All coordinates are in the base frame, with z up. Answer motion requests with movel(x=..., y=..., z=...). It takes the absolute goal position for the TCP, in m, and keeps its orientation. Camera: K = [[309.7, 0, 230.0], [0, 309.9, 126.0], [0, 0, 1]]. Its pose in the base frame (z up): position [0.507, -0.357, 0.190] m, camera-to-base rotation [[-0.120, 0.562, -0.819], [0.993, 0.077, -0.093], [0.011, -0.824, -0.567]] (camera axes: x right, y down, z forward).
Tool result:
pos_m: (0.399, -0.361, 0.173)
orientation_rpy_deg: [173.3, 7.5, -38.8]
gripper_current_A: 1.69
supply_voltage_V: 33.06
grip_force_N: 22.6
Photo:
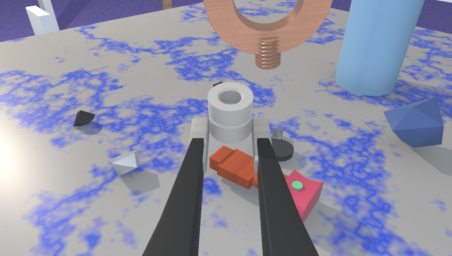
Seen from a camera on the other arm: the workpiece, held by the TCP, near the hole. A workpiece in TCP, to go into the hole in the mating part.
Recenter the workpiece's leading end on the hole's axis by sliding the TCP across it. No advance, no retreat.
movel(x=0.386, y=-0.377, z=0.175)
